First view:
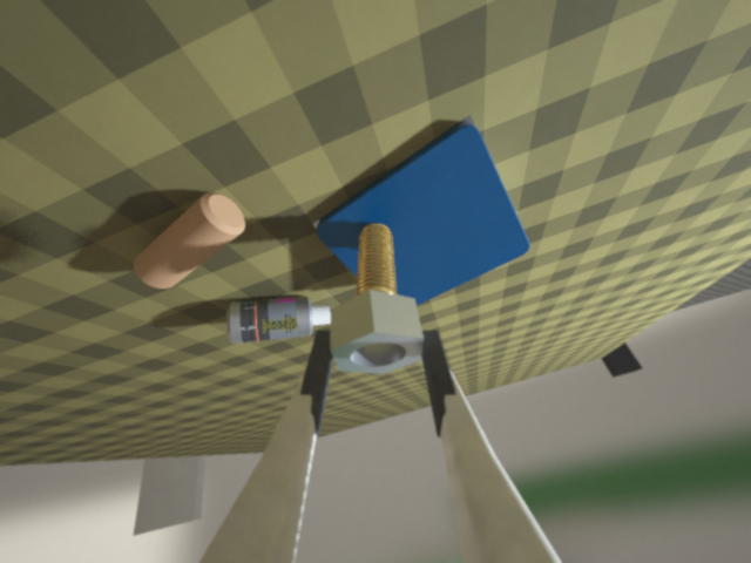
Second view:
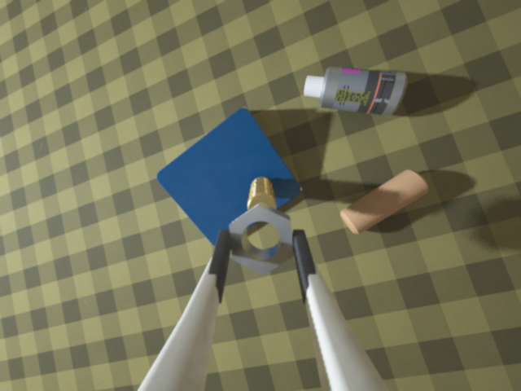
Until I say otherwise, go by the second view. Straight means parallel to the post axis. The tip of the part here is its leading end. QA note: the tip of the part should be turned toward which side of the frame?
Left

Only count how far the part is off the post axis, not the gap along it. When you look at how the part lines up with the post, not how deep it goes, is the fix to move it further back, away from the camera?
No

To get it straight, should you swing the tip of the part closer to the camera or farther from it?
closer
